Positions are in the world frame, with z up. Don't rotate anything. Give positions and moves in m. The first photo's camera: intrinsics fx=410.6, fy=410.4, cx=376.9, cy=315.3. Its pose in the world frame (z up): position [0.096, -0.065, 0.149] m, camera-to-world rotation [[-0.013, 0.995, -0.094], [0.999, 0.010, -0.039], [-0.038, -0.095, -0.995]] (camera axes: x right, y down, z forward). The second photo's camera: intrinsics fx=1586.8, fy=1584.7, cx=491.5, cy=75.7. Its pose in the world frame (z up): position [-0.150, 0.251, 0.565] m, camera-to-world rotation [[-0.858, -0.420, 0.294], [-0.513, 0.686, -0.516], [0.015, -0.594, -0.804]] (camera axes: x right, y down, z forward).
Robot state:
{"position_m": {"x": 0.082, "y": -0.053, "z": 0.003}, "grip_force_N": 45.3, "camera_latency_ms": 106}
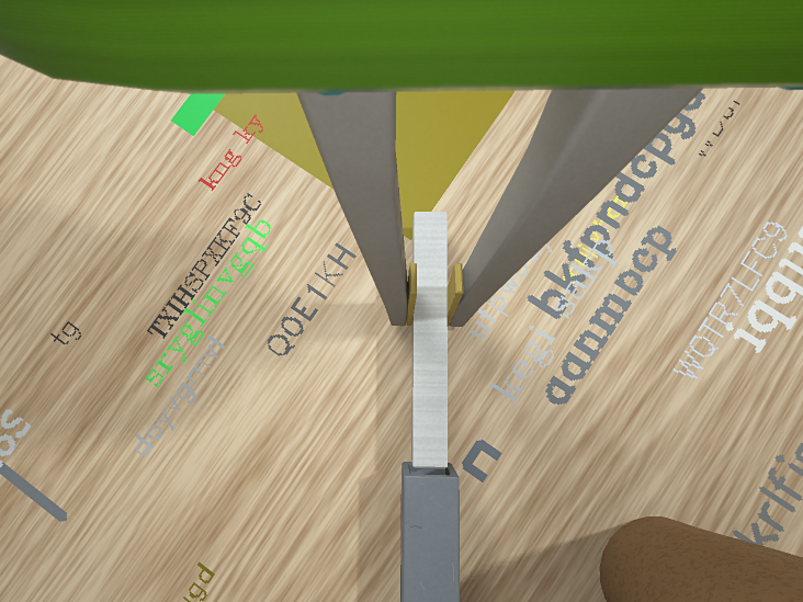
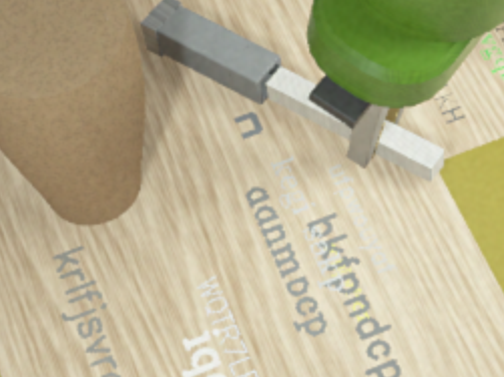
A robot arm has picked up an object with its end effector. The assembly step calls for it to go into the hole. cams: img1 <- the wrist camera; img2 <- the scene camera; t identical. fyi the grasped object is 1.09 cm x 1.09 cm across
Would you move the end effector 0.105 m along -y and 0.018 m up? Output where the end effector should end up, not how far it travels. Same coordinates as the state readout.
{"x": 0.082, "y": -0.158, "z": 0.021}
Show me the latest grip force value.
45.3 N
